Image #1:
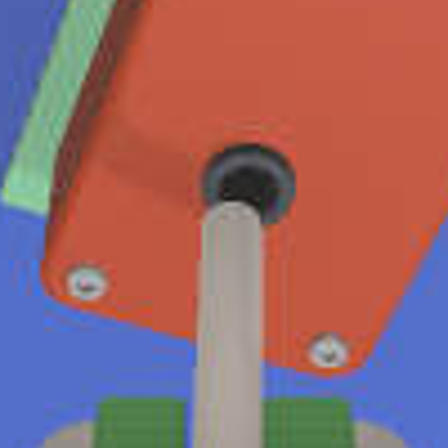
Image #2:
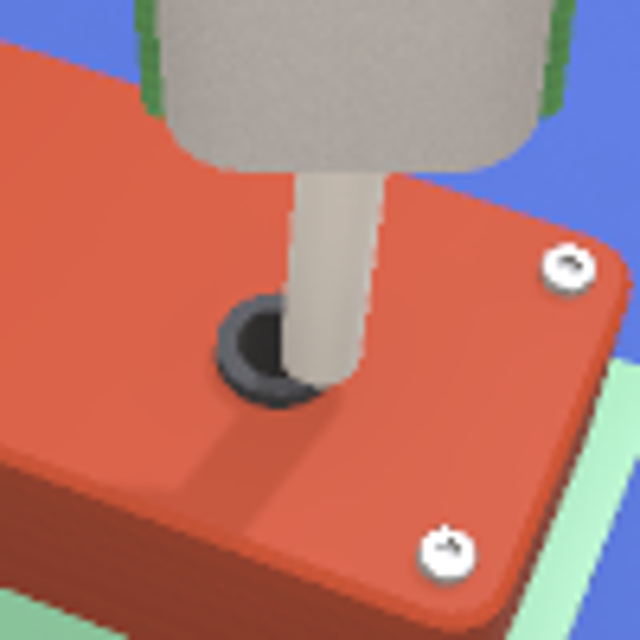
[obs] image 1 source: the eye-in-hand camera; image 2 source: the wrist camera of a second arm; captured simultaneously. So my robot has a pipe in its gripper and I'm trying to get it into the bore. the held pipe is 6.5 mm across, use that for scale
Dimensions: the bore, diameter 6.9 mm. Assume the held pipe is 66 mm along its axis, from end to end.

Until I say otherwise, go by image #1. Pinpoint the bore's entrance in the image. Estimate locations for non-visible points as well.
(248,192)
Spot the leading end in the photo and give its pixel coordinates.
(231,225)
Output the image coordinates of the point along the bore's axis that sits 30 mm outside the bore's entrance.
(252,373)
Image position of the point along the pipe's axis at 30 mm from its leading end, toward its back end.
(227,410)
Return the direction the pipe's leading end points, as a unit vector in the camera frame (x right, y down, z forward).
[0.01, -0.59, 0.81]
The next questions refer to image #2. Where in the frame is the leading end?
(320,352)
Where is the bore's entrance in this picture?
(278,343)
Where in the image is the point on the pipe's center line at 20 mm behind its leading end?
(337,206)
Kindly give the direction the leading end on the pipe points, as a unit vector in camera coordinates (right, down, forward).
[0.05, 0.53, 0.85]
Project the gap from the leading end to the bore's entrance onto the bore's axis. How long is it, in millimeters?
1.7 mm
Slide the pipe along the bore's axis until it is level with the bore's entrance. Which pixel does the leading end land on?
(318,364)
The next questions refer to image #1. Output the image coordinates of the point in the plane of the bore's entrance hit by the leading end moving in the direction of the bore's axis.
(231,216)
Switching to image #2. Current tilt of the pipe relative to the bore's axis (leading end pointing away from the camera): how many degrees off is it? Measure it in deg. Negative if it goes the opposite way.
1
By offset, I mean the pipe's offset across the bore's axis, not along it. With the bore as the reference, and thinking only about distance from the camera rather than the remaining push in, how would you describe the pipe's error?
Closer to the camera than the target
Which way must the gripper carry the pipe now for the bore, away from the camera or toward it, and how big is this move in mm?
Away from the camera, 1.6 mm.
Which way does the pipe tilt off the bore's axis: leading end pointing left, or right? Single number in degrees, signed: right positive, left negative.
0
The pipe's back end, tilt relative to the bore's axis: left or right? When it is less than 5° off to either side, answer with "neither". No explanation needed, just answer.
neither
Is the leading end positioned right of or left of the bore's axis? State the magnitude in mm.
Right, 3.4 mm
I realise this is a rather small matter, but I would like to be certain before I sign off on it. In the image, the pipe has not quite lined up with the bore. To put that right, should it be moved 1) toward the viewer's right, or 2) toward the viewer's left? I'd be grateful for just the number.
2
